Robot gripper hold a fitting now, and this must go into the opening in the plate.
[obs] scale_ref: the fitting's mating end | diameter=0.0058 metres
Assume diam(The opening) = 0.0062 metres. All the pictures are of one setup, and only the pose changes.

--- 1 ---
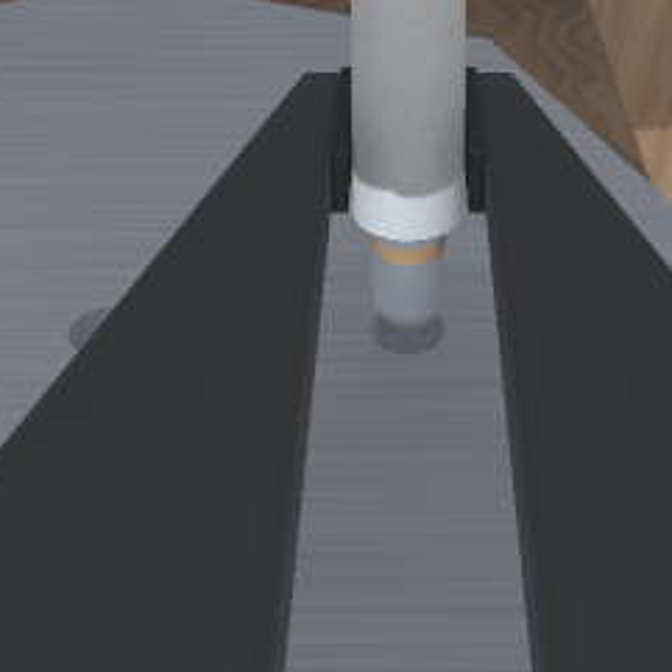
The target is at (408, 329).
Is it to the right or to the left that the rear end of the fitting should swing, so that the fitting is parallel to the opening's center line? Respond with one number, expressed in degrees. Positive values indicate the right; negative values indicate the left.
0
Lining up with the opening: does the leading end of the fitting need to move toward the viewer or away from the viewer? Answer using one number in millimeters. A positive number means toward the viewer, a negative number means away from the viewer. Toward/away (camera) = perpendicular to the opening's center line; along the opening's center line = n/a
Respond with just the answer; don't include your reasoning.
0.0
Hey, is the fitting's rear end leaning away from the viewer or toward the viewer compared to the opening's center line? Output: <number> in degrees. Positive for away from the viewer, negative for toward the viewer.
0

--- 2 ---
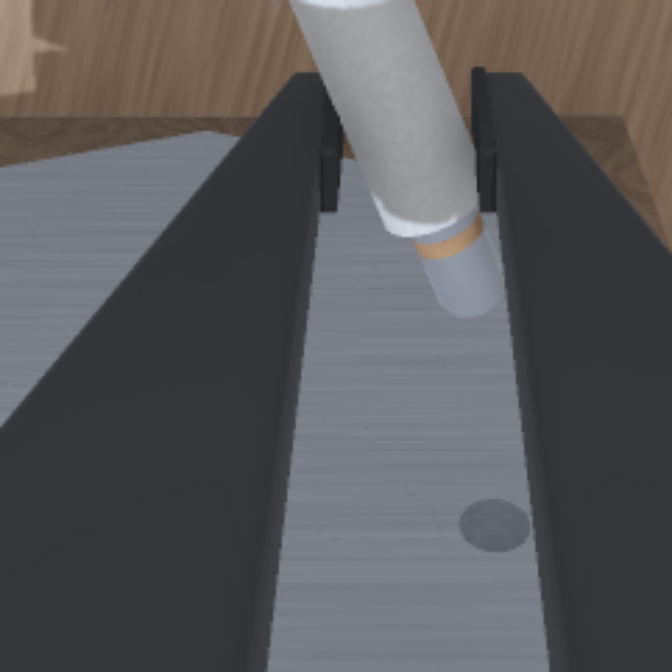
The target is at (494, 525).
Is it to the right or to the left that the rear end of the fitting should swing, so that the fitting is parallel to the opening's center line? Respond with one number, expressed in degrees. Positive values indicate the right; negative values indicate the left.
21
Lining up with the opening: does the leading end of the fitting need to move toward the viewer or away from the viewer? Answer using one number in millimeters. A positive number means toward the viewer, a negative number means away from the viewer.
-2.1

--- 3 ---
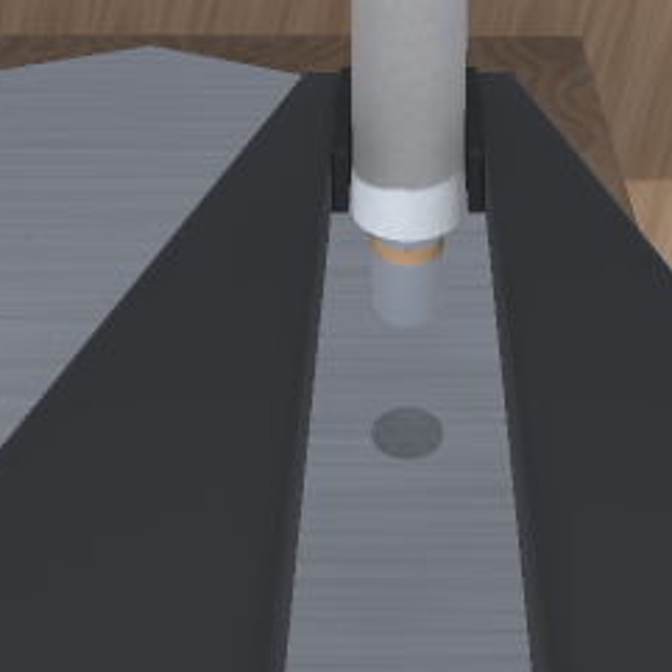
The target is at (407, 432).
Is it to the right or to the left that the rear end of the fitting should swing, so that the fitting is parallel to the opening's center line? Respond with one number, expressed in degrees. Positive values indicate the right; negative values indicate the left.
0
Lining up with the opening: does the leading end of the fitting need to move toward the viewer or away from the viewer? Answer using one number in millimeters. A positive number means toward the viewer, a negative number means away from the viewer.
0.0
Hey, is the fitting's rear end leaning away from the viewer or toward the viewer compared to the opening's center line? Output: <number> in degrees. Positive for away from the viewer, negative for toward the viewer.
0

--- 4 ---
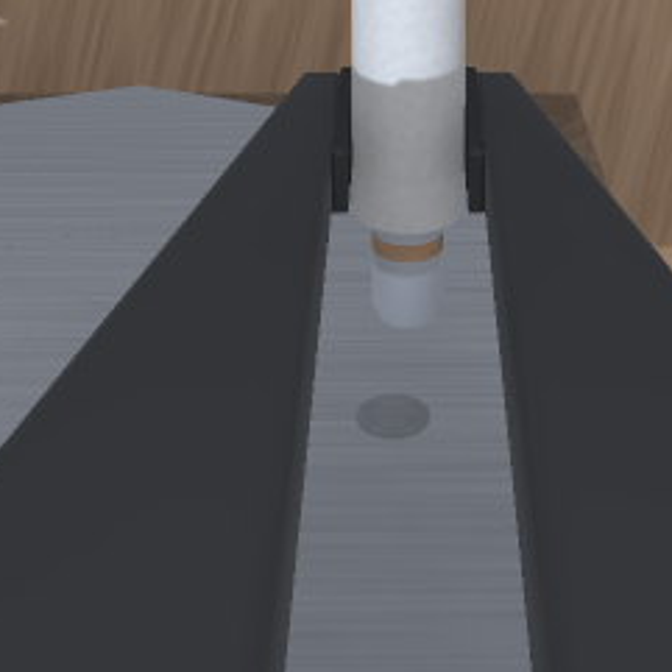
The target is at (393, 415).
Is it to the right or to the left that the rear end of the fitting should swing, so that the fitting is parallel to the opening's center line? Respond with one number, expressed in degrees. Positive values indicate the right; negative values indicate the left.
0
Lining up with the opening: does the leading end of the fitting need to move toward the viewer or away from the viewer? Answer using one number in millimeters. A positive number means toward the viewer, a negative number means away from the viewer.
0.2
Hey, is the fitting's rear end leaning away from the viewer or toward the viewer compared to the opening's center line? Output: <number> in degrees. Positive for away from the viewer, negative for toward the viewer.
-2

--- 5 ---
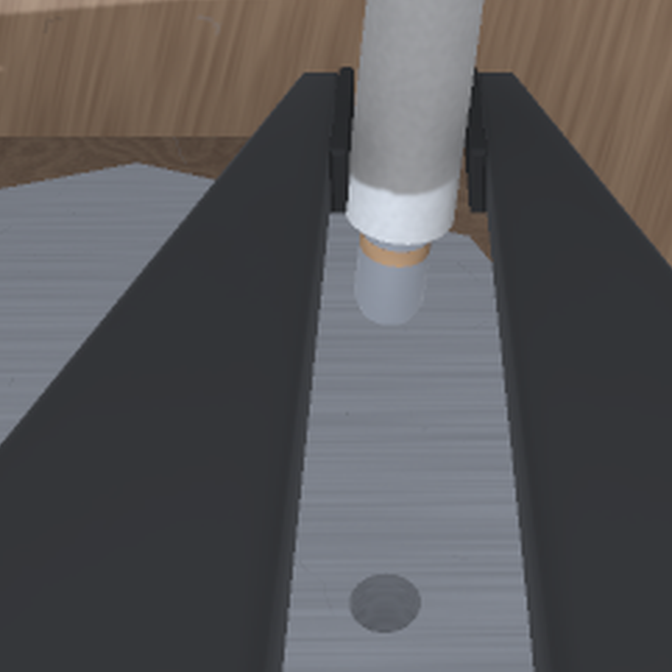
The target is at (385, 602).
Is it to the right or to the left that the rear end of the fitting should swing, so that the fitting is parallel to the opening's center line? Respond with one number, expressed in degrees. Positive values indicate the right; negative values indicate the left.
-6
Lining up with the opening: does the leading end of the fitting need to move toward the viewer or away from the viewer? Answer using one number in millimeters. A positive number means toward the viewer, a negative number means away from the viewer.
1.9
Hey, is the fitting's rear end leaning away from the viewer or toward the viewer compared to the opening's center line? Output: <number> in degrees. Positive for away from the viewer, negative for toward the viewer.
-4

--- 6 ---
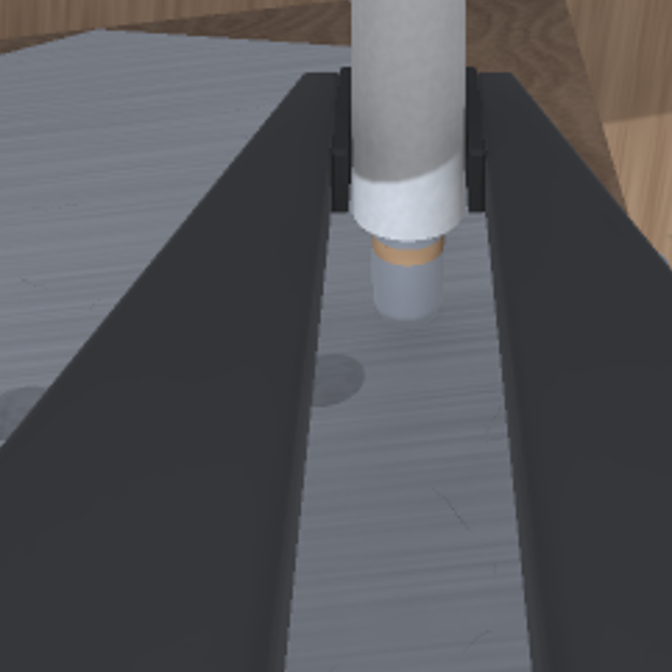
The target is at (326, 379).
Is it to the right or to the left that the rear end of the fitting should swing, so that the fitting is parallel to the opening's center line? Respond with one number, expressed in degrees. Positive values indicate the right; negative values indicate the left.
-7
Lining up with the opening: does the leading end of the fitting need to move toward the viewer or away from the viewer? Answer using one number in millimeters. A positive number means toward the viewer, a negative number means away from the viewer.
4.2

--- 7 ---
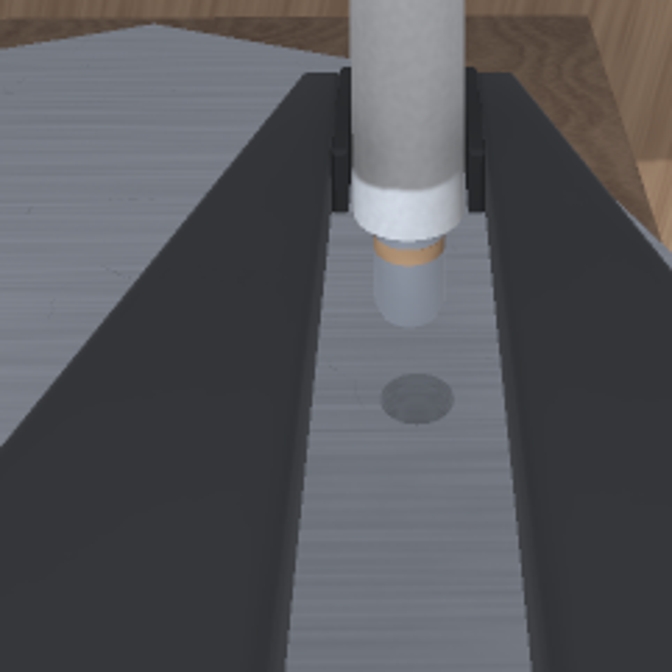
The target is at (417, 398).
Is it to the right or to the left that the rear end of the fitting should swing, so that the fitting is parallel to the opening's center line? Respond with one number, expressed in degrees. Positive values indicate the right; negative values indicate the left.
0
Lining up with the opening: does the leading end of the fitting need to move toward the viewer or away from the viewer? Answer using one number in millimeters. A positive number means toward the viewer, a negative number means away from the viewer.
1.0
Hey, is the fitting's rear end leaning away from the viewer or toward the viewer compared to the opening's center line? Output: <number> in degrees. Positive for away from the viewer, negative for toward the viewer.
0

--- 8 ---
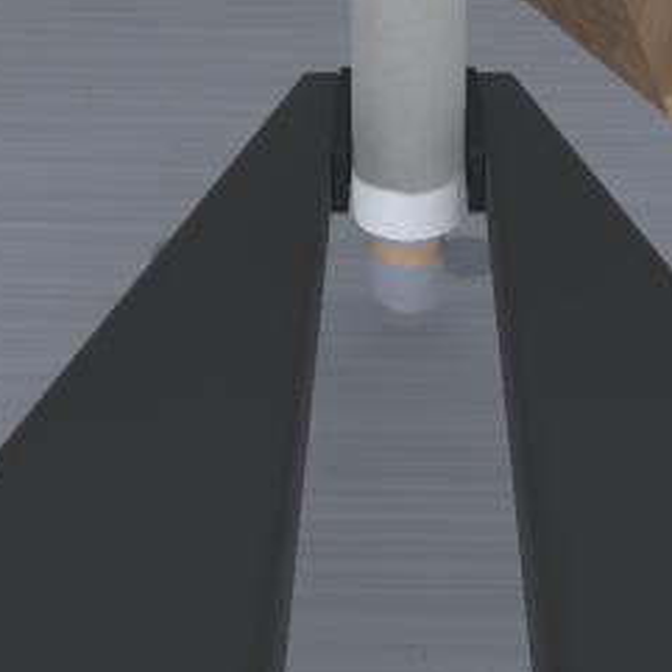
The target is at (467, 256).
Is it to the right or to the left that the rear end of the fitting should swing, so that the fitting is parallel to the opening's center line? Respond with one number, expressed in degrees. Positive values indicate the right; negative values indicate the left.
1
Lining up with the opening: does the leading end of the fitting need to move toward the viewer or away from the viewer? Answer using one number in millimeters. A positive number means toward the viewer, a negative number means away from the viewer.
-8.6
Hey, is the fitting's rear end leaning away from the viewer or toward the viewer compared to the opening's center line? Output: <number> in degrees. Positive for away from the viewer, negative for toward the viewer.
1
